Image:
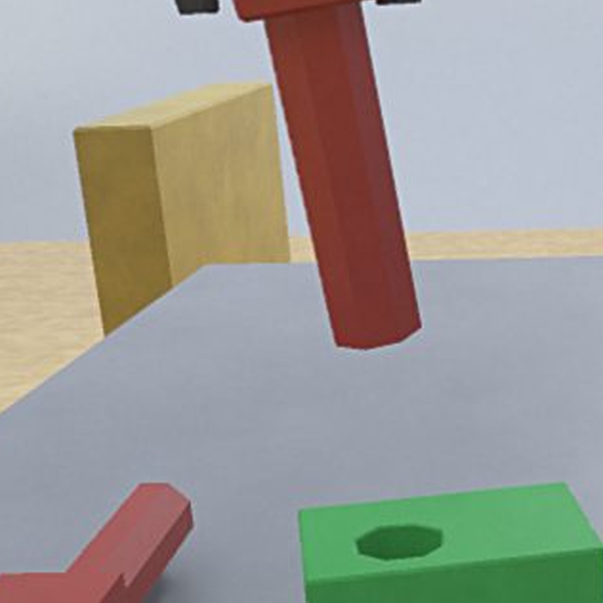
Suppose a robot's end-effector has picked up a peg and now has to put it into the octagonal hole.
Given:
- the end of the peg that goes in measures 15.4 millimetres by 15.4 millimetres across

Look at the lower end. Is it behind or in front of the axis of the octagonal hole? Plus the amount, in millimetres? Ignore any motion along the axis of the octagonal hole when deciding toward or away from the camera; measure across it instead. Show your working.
Lower end at [376, 330], octagonal hole at [400, 541]
Gap along the axis ≈ 38.1 mm
Pushed straight in, it lands at [393, 529]
Its miss has a component of 12.6 px away from the viewer
Scale that way ≈ 2.06 px/mm
Offset = 12.6 / 2.06 = 6.1 mm
Final answer: 6.1 mm behind
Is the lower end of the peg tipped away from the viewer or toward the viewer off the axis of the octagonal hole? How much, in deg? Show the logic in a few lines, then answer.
If it were straight, the peg would be seen about 76° from end-on
It's seen about 68° from end-on
Its rear end leans 76 - 68 = 8° toward the viewer, so its lower end points away from the viewer
Final answer: 8° away
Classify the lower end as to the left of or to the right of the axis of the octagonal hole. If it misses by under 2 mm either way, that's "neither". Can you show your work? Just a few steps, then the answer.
Lower end at [376, 330], octagonal hole at [400, 541]
Gap along the axis ≈ 38.1 mm
Pushed straight in, it lands at [393, 529]
Its miss has a component of 6.1 px to the left
Scale that way ≈ 5.44 px/mm
Offset = 6.1 / 5.44 = 1.1 mm
Final answer: neither
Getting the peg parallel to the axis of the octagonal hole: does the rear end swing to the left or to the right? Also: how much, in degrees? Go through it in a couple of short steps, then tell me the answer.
Lower end at [376, 330]
50 mm back along its center line: [317, 43]
If it were straight, that would be at [352, 33]
The difference has a component of 34.5 px to the left
At about 6.22 px/mm, that's 34.5 / 6.22 = 5.5 mm
Its rear end leans asin(5.5 / 50) = 6° that way, so its lower end points to the right
Final answer: 6° right
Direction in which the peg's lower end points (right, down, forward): [0.13, 0.85, 0.51]
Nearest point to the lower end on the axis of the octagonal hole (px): [383, 338]
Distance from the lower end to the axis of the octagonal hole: 6.2 mm
